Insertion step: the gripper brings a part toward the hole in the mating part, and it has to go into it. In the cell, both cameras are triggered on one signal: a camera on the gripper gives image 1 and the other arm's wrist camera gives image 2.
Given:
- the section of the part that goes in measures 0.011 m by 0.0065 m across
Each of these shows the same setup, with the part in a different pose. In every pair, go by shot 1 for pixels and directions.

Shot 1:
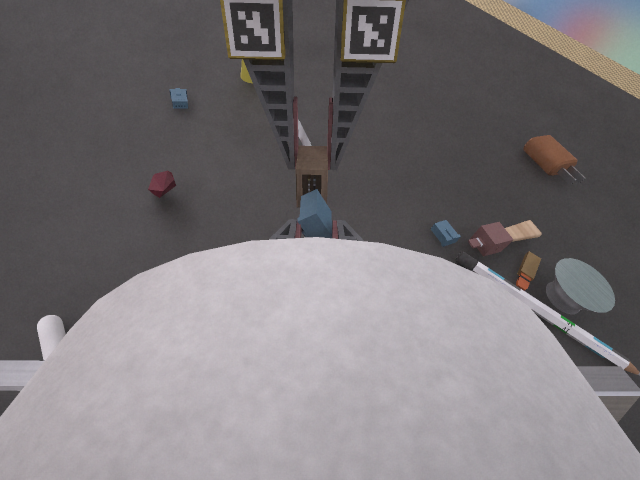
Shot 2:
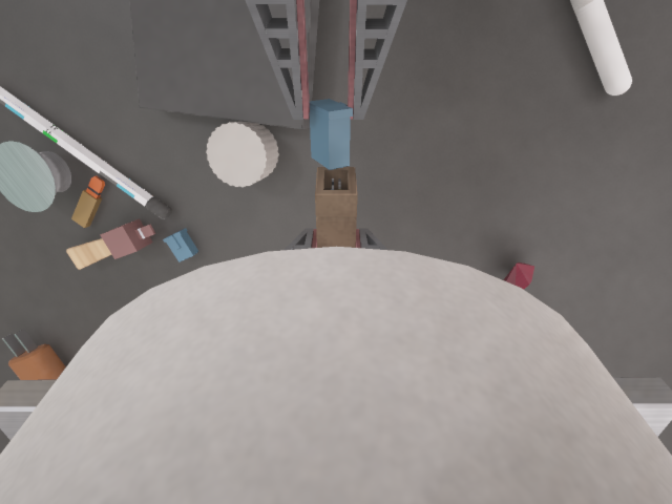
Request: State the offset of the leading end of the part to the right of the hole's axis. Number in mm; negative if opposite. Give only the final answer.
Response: 2

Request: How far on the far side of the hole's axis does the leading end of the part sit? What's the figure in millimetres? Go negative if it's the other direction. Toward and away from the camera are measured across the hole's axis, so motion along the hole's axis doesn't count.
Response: 4

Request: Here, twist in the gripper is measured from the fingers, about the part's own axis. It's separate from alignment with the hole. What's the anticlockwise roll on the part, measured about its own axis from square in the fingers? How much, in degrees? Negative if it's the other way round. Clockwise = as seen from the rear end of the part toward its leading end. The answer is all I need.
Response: 30

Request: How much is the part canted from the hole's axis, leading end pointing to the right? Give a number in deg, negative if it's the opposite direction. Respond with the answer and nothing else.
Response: 0

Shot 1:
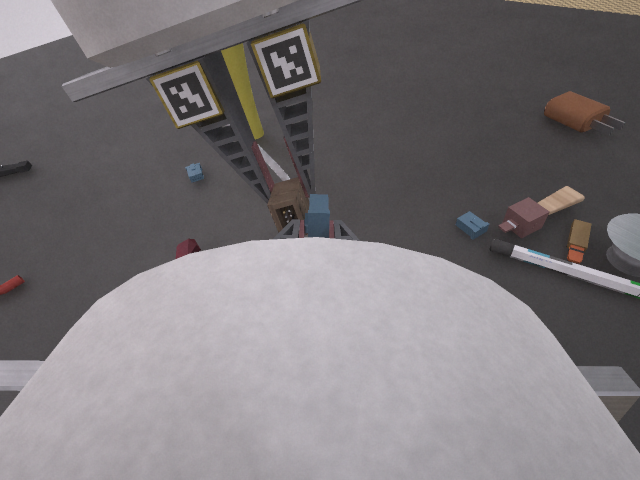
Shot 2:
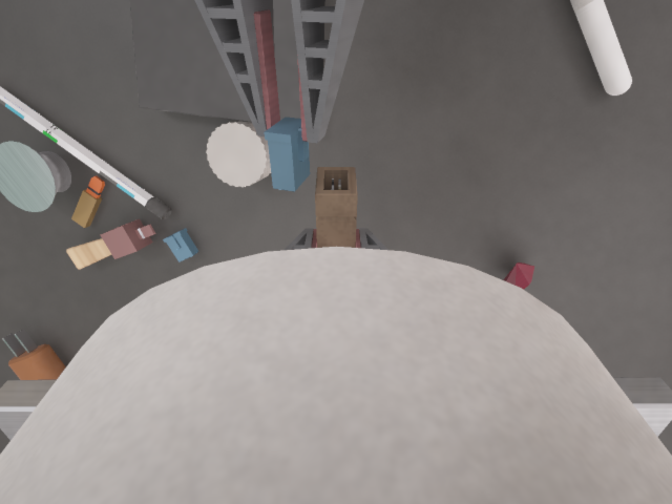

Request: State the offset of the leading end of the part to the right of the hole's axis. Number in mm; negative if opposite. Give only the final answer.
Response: 10

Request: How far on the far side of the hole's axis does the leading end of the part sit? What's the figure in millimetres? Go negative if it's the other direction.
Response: -7

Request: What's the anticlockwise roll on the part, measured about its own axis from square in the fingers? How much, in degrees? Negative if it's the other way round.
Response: 0

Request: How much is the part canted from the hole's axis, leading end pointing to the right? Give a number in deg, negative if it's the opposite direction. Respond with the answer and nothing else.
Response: -1

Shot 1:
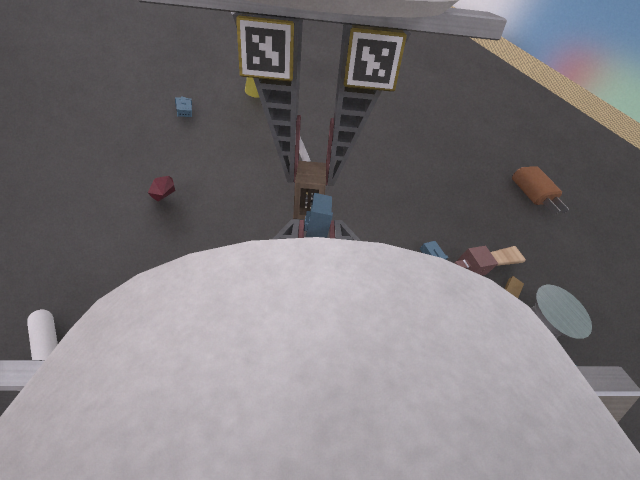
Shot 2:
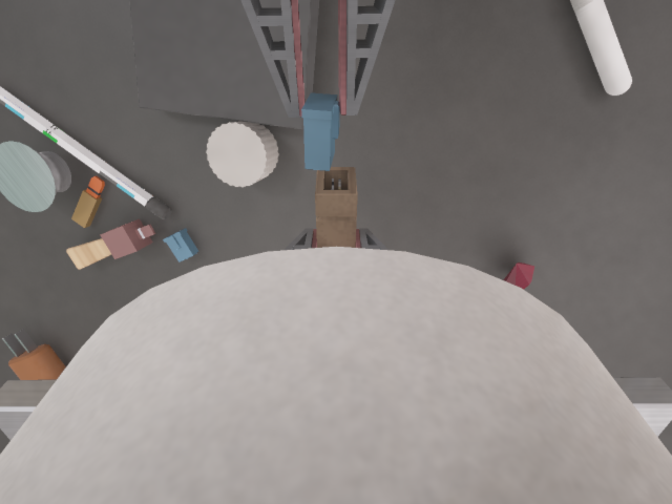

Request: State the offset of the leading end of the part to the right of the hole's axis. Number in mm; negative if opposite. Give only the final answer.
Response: 4

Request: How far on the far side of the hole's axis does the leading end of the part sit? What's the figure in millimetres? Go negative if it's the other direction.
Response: -1

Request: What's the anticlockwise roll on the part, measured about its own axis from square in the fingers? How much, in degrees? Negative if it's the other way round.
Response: -11

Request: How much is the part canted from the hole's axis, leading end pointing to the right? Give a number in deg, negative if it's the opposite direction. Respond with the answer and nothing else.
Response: 2

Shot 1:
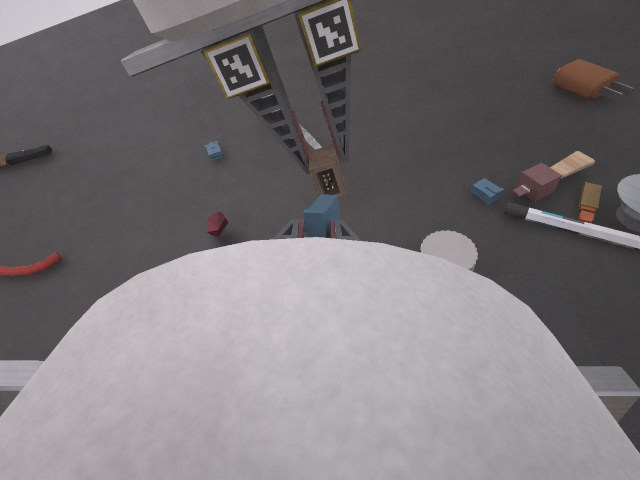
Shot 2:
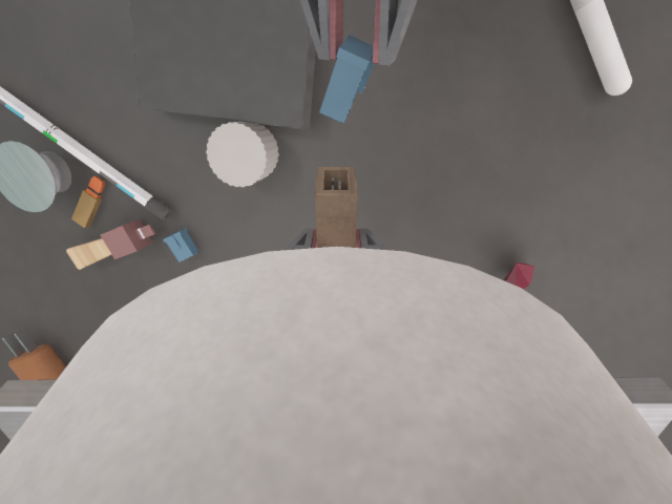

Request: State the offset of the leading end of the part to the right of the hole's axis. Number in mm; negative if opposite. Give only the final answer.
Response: 1

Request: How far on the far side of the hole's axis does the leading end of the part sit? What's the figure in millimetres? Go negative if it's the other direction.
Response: 2

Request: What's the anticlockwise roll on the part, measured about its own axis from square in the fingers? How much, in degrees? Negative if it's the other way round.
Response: 9

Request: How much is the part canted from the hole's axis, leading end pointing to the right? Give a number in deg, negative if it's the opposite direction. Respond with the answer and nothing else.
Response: 20
